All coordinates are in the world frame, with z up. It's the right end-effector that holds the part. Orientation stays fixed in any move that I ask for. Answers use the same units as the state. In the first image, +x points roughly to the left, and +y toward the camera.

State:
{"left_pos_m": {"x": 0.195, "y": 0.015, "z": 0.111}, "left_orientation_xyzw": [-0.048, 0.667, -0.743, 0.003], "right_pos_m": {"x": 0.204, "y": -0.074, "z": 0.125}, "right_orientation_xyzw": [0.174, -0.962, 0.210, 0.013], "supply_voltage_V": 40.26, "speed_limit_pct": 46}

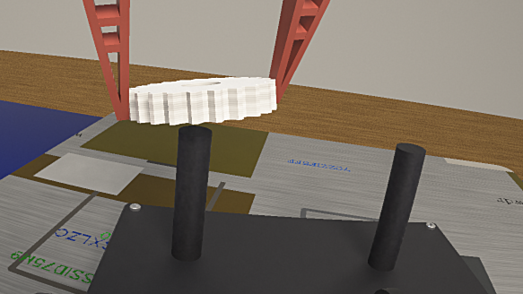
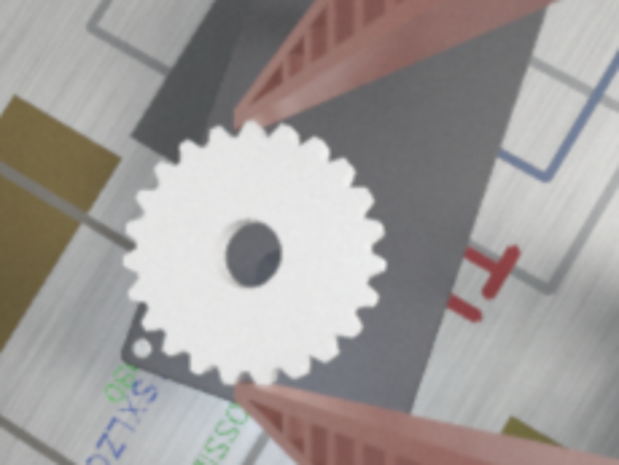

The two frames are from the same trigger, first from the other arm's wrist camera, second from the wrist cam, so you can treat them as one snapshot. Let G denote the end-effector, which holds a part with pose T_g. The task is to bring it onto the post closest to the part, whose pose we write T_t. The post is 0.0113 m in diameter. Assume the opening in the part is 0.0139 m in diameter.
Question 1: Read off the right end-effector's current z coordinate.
0.125 m
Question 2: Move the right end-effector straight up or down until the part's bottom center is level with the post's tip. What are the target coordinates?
{"x": 0.204, "y": -0.074, "z": 0.120}
